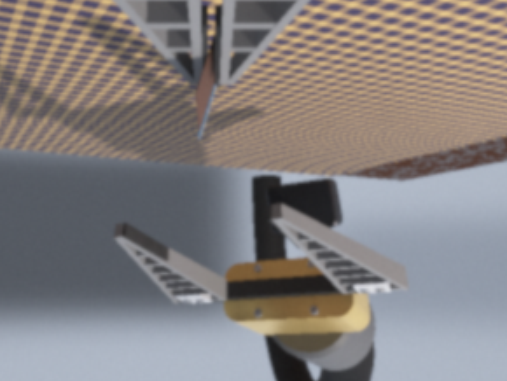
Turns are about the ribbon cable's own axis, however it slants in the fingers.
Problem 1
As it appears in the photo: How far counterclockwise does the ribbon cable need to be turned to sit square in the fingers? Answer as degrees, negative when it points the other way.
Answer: +16.3
